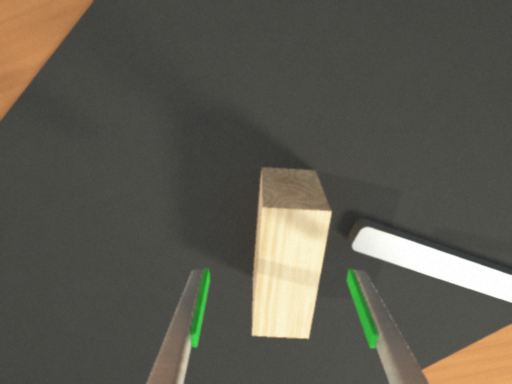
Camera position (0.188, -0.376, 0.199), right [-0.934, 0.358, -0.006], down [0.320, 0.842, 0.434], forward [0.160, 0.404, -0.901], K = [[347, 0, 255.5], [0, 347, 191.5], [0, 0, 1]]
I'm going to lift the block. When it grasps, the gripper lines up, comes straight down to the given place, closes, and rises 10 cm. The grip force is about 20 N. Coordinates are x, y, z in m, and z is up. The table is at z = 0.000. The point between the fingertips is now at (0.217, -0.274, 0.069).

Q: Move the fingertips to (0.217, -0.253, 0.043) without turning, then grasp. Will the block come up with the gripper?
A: Yes.

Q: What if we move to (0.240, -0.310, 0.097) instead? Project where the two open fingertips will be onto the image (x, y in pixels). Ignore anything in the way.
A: (102, 267) and (279, 268)

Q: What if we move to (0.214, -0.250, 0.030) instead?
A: (238, 259) and (346, 260)

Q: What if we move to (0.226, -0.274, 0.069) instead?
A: (191, 279) and (328, 280)

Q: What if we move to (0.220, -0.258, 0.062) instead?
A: (217, 290) and (345, 291)

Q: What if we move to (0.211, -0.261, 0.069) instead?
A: (230, 290) and (365, 291)

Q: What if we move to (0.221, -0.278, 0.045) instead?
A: (205, 242) and (328, 242)

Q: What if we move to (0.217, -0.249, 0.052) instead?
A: (231, 288) and (351, 288)
